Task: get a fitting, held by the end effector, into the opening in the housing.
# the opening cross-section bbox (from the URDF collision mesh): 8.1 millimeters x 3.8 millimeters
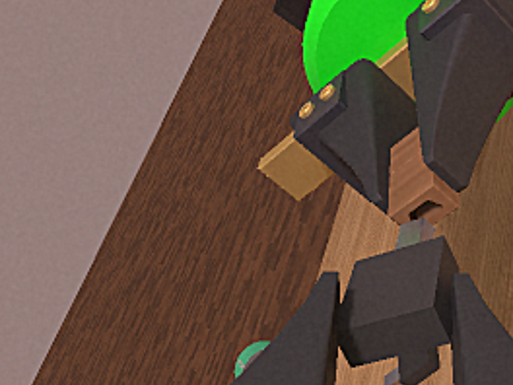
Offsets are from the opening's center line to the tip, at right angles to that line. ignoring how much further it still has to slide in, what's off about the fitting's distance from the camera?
it's too far

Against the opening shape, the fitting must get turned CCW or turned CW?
CCW

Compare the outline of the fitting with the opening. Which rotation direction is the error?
Clockwise

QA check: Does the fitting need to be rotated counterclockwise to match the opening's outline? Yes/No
Yes

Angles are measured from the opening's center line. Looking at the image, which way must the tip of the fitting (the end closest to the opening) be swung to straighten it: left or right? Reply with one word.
left

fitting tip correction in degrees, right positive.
-6.8

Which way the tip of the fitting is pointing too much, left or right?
It points too much to the right.

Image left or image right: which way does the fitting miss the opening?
Image left

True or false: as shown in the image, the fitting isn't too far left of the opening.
False

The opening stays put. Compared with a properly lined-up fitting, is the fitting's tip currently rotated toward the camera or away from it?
The tip is rotated 7.8° away from the camera.

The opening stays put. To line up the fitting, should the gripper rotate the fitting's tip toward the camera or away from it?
Rotate the tip 7.8° toward the camera.

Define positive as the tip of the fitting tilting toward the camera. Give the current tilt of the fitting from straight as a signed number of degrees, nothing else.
-7.8
